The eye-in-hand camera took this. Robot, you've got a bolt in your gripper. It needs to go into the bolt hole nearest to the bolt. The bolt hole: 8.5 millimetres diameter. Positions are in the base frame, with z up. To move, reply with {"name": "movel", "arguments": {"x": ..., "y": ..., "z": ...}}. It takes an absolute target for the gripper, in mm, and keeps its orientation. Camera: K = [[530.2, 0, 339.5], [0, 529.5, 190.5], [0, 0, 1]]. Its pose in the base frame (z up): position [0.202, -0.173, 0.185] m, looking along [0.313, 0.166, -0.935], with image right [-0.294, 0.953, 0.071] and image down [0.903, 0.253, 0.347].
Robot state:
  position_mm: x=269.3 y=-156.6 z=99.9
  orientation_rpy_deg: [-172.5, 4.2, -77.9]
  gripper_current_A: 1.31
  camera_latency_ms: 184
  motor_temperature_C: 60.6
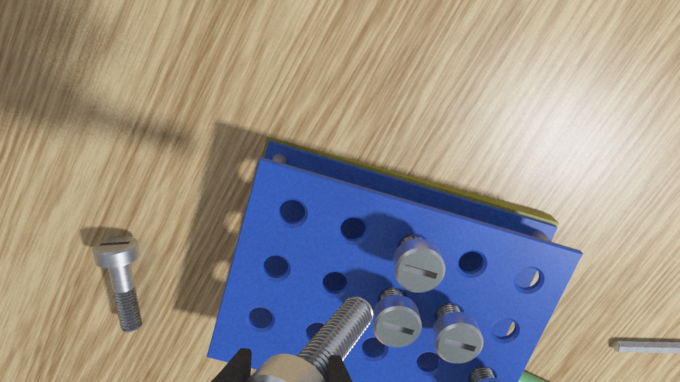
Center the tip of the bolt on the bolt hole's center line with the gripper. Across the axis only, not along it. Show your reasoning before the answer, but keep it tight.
Now at x=269.3 y=-156.6 z=99.9
Move by x=1.0 y=0.3 z=0.0
x: 269.3 + 1.0 = 270.3
y: -156.6 + 0.3 = -156.3
z: 99.9 + 0.0 = 99.9
Answer: {"name": "movel", "arguments": {"x": 270.3, "y": -156.3, "z": 99.9}}
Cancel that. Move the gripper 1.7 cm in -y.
{"name": "movel", "arguments": {"x": 269.3, "y": -173.6, "z": 99.9}}
